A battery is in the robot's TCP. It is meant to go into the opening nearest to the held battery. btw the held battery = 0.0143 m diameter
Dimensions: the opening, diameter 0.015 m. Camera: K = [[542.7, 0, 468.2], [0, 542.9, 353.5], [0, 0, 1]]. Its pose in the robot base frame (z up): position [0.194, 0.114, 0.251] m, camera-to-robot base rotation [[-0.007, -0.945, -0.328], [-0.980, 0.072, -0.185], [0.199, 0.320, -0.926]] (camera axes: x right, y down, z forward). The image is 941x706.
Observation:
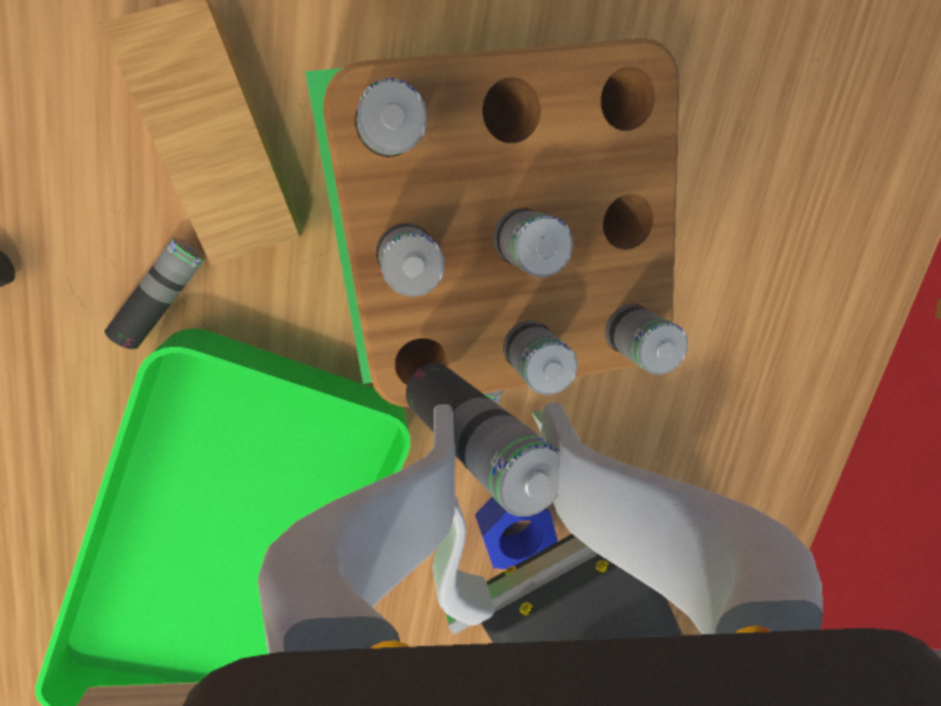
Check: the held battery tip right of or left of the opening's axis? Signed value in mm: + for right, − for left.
0.1
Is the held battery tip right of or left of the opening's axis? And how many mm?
0.1 mm right
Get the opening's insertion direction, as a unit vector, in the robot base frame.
[0.00, 0.00, -1.00]
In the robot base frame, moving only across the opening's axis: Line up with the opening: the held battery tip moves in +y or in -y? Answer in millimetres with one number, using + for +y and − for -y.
0.9
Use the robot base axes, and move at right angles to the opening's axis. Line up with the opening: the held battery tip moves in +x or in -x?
+x
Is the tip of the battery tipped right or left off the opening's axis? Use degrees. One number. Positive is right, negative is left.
-14
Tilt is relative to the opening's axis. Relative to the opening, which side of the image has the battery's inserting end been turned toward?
Left
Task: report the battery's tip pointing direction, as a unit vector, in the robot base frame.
[-0.02, 0.24, -0.97]
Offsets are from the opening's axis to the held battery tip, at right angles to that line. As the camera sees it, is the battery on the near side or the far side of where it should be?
the far side
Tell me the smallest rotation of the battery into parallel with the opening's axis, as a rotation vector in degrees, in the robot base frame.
[-14, -1, 0]
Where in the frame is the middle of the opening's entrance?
[421, 363]
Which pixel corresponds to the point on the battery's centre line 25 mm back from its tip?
[473, 427]
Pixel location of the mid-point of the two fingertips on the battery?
[496, 433]
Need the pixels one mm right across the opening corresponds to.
3.6
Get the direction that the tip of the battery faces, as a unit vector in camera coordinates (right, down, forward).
[-0.43, -0.27, 0.86]
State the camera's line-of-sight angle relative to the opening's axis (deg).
21
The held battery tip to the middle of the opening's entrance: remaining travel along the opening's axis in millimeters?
12.4 mm
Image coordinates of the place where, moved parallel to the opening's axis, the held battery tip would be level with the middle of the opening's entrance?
[425, 372]
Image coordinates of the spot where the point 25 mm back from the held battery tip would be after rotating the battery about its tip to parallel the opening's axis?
[447, 433]
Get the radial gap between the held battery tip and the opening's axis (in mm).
2.8
